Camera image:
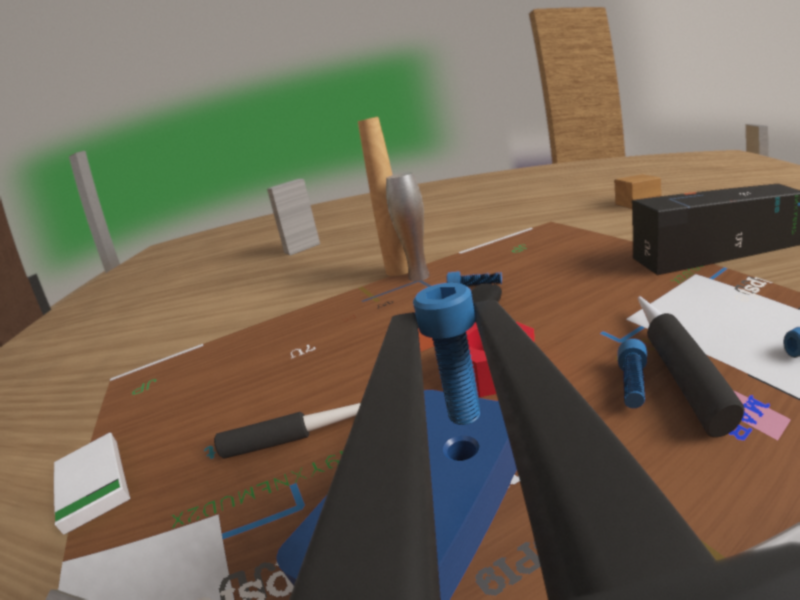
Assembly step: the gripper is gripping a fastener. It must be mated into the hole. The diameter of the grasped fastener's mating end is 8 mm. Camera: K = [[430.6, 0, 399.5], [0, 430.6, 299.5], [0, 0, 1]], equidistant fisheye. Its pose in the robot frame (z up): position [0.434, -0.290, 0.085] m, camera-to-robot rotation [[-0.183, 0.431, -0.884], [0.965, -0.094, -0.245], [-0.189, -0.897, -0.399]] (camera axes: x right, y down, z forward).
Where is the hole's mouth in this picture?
(461, 447)
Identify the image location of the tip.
(464, 415)
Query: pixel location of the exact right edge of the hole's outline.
(475, 445)
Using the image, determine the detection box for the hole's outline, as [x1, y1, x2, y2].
[446, 438, 475, 458]
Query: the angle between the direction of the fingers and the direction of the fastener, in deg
93
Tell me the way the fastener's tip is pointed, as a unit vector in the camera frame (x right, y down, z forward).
[0.22, 0.90, 0.37]
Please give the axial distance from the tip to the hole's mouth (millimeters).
17.3
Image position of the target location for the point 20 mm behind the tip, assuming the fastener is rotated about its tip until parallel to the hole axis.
(454, 346)
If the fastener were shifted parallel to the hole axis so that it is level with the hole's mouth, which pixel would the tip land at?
(471, 463)
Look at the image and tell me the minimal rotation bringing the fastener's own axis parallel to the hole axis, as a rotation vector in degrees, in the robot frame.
[-2, 1, 0]
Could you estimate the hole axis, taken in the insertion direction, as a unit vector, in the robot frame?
[0.00, 0.00, -1.00]
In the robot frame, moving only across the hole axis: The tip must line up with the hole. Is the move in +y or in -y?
-y
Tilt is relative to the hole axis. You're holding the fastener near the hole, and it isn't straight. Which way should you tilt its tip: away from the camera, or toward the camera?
away
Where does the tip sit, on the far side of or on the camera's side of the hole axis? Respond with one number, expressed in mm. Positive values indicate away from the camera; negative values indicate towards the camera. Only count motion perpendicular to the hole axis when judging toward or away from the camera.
-6.5
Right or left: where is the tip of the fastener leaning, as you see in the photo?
right
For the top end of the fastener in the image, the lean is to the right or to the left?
left
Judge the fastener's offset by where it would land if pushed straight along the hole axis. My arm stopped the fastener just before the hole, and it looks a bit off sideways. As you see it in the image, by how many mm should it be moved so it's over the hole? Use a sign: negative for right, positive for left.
+2.1 mm
